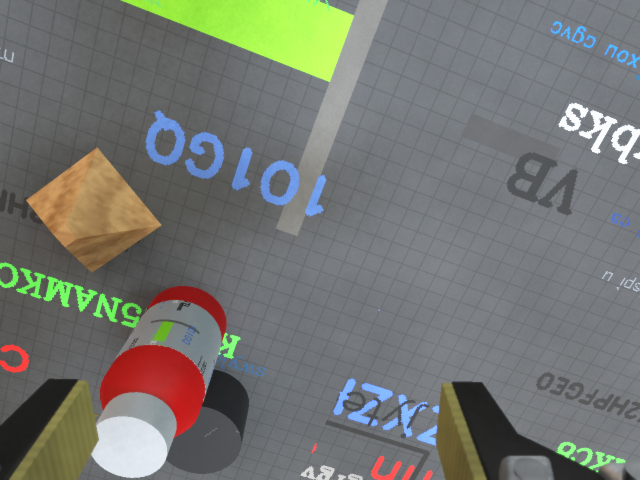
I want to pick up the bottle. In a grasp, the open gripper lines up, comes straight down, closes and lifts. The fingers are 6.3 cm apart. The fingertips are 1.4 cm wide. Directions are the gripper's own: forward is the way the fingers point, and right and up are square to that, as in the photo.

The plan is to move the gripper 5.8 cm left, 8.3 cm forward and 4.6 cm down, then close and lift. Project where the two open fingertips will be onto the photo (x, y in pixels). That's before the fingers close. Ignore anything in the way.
(46, 358) and (220, 359)

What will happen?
The fingers miss it, and close on air.
